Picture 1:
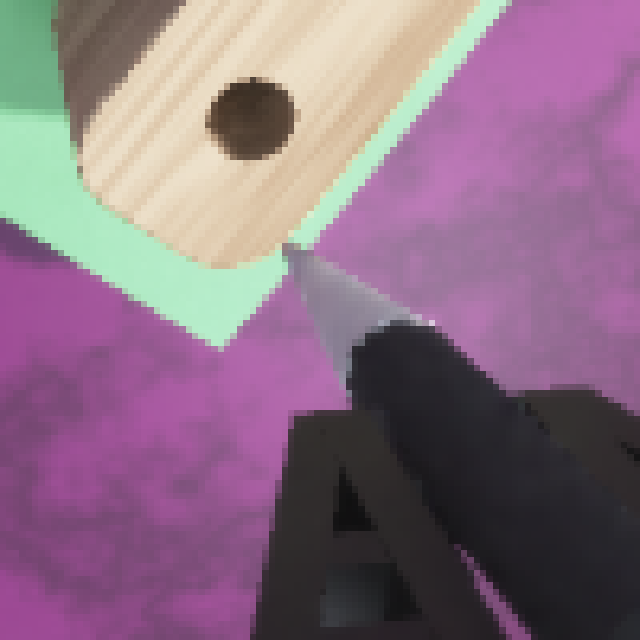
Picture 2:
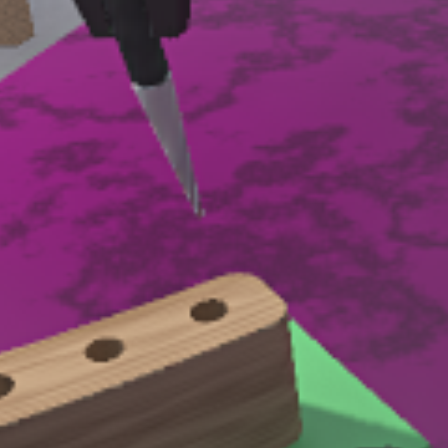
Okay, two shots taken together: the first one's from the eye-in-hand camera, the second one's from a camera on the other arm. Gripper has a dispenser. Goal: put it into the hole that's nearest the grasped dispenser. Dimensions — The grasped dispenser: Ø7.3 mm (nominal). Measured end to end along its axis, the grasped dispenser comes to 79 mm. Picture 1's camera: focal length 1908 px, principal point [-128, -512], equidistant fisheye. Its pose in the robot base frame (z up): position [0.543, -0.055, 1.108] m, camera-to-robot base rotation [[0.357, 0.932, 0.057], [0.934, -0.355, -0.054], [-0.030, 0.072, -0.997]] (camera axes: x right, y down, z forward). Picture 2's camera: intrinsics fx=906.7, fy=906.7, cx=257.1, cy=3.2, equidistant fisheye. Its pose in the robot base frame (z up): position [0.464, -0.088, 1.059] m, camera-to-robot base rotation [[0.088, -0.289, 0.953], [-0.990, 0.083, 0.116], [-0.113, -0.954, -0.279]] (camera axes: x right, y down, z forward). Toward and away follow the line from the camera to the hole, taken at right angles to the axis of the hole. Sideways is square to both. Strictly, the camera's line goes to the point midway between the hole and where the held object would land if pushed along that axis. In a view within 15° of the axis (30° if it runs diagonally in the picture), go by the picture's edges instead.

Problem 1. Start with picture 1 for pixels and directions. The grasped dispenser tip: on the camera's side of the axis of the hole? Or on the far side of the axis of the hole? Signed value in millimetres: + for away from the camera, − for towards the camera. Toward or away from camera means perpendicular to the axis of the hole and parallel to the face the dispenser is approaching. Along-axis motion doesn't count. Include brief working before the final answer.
Picture 1: tip at [289, 249], hole at [251, 120]
Picture 2: tip at [200, 215], hole at [209, 310]
Let g be the gap along the axis, d the offset away from picture 1's camera, and s the offset to the right in picture 1
s ≈ -1.1 mm
In picture 1 it looks 11.0 mm out along the axis: 0.42 g + 0.91 d + 0.01 s = 11.0
In picture 2 it looks 19.1 mm out along the axis: 0.82 g + 0.56 d + 0.11 s = 19.1
Solving: g = 22.2 mm, d = 1.9 mm
Answer: 1.9
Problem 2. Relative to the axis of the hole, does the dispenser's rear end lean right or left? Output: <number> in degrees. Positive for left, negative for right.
-6
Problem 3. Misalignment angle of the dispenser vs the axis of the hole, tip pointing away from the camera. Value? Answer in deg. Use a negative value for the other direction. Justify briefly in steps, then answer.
If it were straight, the dispenser would be seen about 29° from end-on
It's seen about 19° from end-on
Its rear end leans 29 - 19 = 10° towards the camera, so its tip points away from the camera
Answer: 10
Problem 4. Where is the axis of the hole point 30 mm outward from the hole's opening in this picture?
[312, 270]
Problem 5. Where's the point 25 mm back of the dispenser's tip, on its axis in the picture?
[367, 336]
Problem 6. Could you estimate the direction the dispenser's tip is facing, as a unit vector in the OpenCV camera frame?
[0.00, 0.15, 0.99]
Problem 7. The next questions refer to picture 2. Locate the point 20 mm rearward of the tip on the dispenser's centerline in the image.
[172, 136]
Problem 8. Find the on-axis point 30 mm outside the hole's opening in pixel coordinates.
[188, 186]
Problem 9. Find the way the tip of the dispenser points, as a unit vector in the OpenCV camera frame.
[0.23, 0.87, 0.44]
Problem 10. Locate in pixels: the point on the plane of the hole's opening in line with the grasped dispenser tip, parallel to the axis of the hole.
[215, 305]
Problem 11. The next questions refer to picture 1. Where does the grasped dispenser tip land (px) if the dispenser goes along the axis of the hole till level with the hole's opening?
[247, 140]
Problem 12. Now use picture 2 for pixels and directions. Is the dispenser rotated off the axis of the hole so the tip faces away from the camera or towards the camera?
away
